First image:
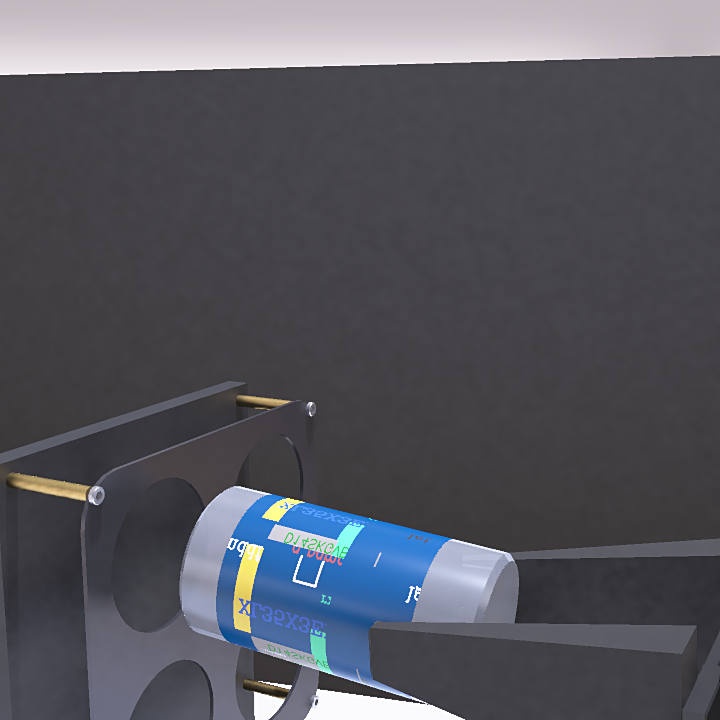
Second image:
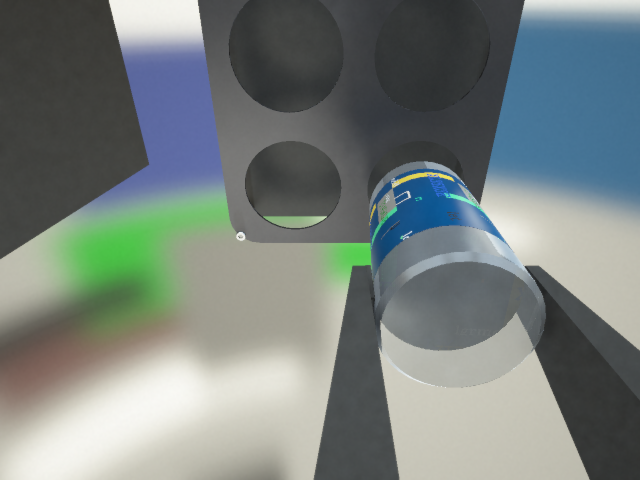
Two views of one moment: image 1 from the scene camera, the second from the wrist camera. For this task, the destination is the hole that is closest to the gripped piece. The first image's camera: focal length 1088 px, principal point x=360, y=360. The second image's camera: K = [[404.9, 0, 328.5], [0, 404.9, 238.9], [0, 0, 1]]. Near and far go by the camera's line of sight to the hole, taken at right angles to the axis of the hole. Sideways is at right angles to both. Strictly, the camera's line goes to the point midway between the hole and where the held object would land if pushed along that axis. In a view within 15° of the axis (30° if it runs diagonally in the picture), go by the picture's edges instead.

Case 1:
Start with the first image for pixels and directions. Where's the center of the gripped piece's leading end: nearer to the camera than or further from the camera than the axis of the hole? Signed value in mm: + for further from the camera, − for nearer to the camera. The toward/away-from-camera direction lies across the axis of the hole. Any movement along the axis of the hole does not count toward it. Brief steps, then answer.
The first image: leading end at x=217, y=557, hole at x=162, y=554
The second image: leading end at x=418, y=208, hole at x=415, y=187
Let g be the gap along the axis, d the offset away from the first image's camera, and s the offset downward in the first image
s ≈ -2.6 mm
In the first image it looks 17.9 mm out along the axis: 0.81 g + 0.59 d = 17.9
In the second image it looks 10.1 mm out along the axis: 0.46 g - 0.7 d - 0.54 s = 10.1
Solving: g = 21.1 mm, d = 1.4 mm
Answer: 1.4
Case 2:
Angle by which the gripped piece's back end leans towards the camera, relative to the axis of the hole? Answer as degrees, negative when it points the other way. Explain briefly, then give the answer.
If it were straight, the gripped piece would be seen about 57° from end-on
It's seen about 63° from end-on
Its back end leans 63 - 57 = 6° further from the camera, so its leading end points nearer to the camera
Answer: -6
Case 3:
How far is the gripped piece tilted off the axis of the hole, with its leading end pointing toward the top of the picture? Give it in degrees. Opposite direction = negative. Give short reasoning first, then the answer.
Leading end at x=217, y=557
50 mm back along its center line: x=351, y=595
If it were straight, that would be at x=346, y=584
The difference has a component of 9.9 px toward the bottom of the picture
At about 3.2 px/mm, that's 9.9 / 3.2 = 3.1 mm
Its back end leans asin(3.1 / 50) = 4° that way, so its leading end points toward the top of the picture
Answer: 4
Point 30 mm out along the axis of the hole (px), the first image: x=235, y=569
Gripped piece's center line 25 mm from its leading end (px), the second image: x=424, y=228
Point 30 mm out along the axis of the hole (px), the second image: x=426, y=213
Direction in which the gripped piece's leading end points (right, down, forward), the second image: [0.07, -0.43, 0.90]
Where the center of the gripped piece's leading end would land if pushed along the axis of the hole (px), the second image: x=410, y=190
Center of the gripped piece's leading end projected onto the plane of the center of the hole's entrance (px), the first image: x=166, y=547
